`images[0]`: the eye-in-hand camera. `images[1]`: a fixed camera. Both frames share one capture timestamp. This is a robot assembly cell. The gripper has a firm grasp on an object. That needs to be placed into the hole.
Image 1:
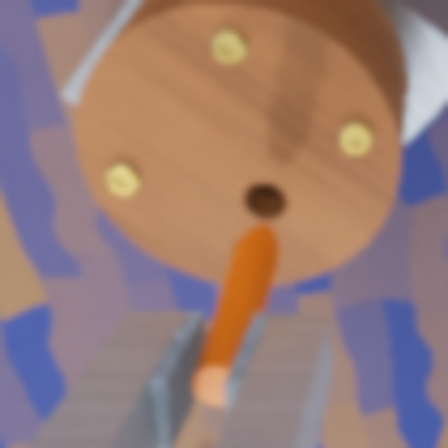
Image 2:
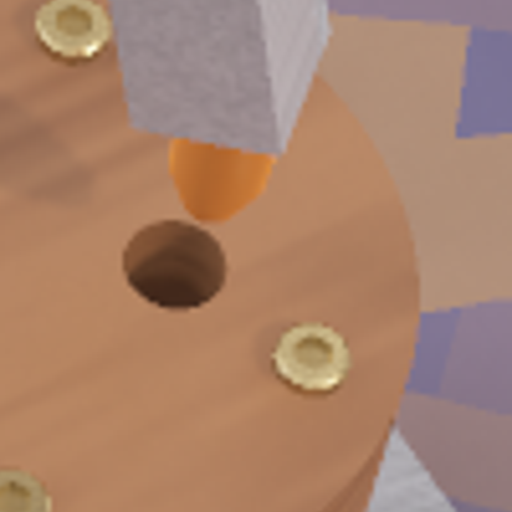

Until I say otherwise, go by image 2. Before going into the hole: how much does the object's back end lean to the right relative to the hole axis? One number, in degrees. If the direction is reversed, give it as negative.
1
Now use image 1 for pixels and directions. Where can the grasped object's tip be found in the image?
(262, 234)
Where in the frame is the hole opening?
(265, 201)
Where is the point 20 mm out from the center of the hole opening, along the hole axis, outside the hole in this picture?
(246, 261)
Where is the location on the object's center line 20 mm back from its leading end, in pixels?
(243, 301)
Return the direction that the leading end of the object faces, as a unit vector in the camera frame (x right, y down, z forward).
[0.02, -0.52, 0.85]
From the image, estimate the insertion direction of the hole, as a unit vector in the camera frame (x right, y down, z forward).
[0.02, -0.52, 0.86]
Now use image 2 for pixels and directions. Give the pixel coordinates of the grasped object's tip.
(210, 199)
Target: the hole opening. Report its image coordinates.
(174, 264)
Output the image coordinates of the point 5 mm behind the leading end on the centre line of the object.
(219, 164)
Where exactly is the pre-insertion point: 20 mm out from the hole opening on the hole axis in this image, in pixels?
(207, 126)
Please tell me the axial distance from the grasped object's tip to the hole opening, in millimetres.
9.2
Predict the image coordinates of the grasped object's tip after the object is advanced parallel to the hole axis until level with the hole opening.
(195, 261)
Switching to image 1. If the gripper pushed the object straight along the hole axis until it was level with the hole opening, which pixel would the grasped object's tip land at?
(270, 207)
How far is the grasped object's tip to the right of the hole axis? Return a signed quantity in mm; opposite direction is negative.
1.3
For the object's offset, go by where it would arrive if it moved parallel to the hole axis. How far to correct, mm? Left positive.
1.3 mm
